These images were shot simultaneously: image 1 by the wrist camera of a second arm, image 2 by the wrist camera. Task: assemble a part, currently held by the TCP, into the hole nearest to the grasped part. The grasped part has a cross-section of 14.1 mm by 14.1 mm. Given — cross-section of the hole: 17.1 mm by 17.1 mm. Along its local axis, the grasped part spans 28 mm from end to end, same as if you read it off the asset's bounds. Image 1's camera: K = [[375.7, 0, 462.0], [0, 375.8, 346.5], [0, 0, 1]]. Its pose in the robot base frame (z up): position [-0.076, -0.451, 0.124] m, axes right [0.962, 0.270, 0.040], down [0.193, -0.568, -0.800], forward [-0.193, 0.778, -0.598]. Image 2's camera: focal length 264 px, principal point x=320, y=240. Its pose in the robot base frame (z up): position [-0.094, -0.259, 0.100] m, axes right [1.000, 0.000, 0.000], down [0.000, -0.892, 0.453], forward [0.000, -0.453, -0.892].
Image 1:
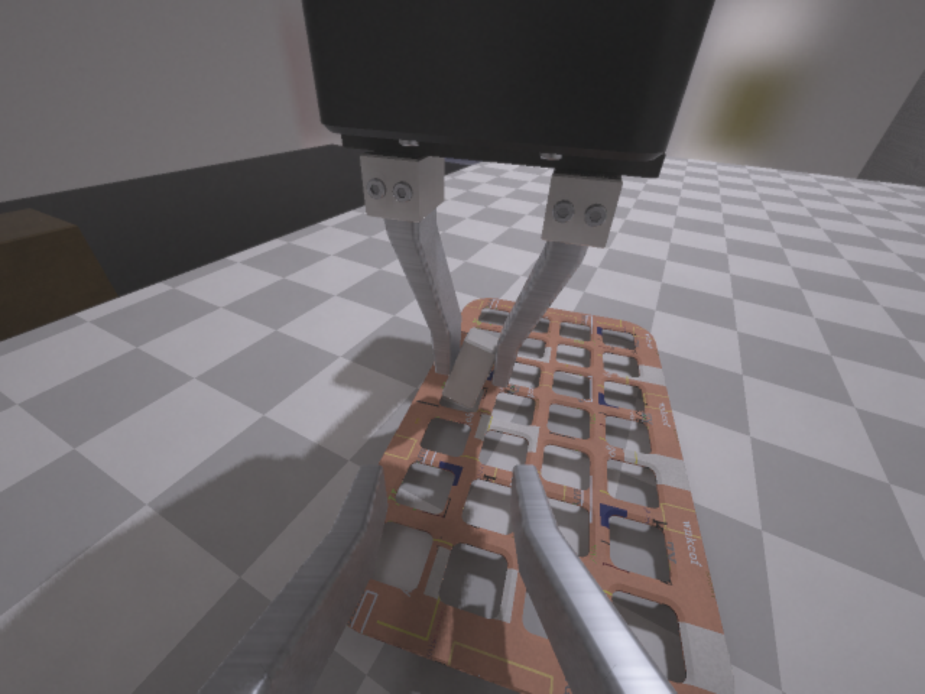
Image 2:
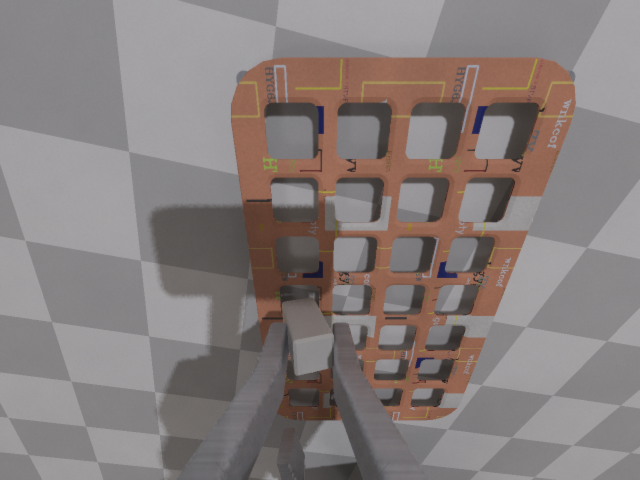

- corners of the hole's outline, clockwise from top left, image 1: x=449, y=378, x=485, y=386, x=476, y=413, x=437, y=403
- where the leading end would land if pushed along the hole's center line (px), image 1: x=459, y=399
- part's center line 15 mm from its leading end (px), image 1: x=472, y=366
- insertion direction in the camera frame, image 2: [0.00, -0.45, 0.89]
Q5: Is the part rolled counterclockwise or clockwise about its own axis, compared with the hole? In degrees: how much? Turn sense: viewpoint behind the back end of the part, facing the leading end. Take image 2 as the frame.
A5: 0°
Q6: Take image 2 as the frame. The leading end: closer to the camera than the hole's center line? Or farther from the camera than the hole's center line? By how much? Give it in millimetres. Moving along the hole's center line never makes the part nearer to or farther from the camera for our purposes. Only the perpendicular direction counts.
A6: 3.3 mm farther
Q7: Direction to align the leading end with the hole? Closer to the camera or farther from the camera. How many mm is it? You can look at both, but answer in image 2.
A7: 3.3 mm closer
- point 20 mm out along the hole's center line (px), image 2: x=295, y=337
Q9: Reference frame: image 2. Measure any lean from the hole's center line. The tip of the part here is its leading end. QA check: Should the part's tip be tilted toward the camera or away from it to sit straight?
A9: The tip should be tilted 13° toward the camera.
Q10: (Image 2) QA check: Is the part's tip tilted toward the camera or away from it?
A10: The tip is tilted 13° away from the camera.
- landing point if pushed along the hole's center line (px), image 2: x=299, y=307
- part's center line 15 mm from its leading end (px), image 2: x=306, y=332
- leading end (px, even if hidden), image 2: x=298, y=312
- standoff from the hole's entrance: 3.2 mm
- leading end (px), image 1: x=459, y=394
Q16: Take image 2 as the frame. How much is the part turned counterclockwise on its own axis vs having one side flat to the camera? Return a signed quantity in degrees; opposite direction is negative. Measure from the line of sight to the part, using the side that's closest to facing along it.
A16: -15
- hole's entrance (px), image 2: x=299, y=302
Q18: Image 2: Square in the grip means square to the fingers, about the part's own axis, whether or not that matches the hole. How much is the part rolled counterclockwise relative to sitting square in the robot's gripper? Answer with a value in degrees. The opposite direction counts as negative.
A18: 2
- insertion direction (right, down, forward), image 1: [-0.04, 0.80, 0.60]
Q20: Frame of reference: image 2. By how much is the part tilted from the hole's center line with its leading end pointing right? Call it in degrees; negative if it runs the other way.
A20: -14
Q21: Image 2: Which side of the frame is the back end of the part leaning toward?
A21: Right
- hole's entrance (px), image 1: x=462, y=394
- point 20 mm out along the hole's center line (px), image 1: x=464, y=359
